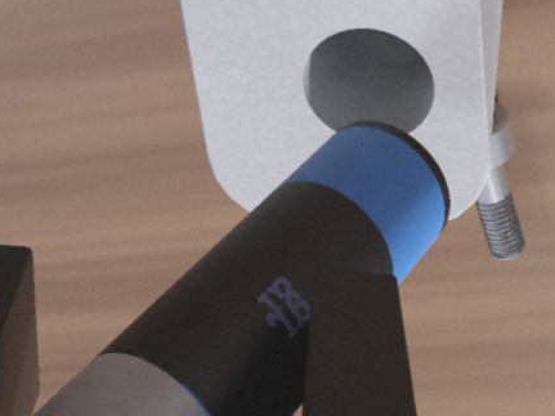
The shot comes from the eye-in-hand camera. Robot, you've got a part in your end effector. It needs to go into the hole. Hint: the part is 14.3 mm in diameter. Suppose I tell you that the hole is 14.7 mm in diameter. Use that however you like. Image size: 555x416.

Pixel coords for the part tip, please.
(387, 182)

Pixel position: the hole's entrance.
(368, 86)

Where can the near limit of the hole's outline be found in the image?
(380, 30)

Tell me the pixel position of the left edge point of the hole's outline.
(303, 70)

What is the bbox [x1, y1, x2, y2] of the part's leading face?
[326, 118, 452, 243]

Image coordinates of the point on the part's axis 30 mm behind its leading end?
(206, 376)

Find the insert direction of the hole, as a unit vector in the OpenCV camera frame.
[0.15, -0.43, 0.89]

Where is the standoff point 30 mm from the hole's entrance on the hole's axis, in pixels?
(318, 269)

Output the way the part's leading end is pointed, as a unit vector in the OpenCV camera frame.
[0.50, -0.36, 0.79]

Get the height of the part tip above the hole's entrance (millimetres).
14.0 mm

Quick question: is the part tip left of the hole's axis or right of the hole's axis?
right

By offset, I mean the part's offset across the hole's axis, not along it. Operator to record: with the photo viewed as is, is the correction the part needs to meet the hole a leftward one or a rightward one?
Leftward

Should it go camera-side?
Yes.

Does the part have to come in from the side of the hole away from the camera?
Yes

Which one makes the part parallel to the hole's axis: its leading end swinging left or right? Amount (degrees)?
left, 21 degrees

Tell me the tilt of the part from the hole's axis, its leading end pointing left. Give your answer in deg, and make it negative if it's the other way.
-21

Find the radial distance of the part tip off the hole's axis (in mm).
4.5 mm
